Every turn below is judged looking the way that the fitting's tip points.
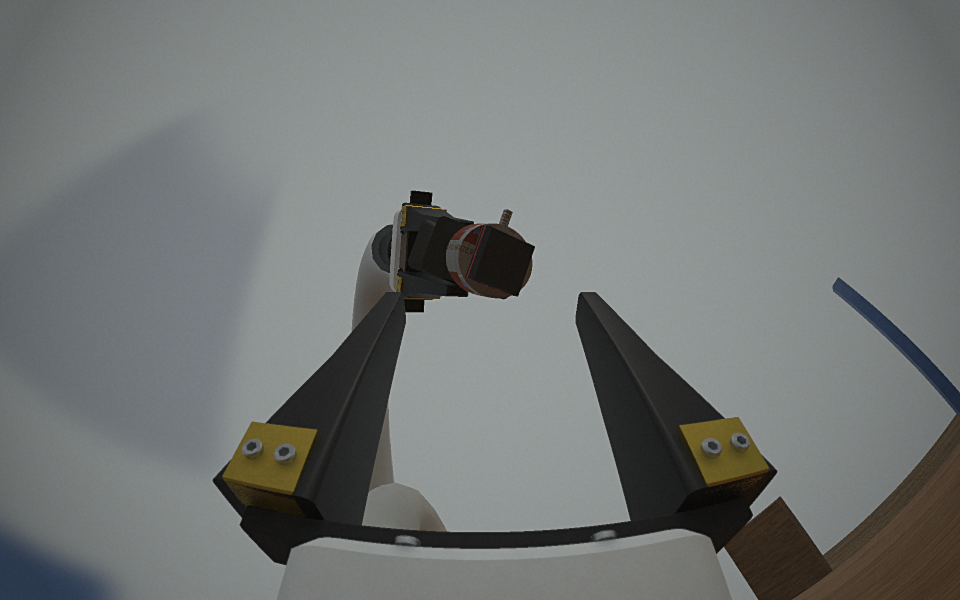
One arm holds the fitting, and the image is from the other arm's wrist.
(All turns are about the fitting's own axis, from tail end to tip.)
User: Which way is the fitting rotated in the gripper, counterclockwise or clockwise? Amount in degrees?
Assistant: 17° counterclockwise
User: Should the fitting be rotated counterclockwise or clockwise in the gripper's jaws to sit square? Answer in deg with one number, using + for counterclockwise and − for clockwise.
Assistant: -17
